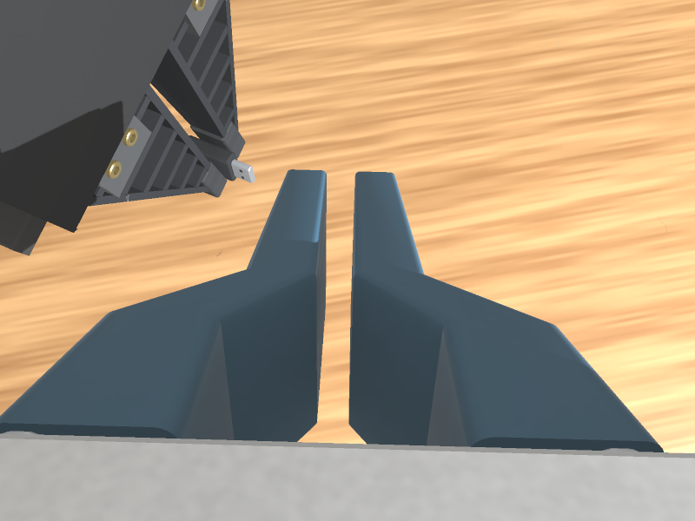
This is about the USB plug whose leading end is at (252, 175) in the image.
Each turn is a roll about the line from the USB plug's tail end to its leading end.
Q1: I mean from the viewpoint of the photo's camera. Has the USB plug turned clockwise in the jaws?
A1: Yes
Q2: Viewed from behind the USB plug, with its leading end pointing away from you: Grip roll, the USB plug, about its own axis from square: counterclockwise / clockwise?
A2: Counterclockwise
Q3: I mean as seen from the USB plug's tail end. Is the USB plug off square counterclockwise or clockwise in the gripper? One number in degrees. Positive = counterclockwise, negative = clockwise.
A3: 17.2
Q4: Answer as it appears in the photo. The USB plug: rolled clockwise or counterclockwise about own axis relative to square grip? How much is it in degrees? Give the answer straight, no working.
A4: Clockwise, 17.2°
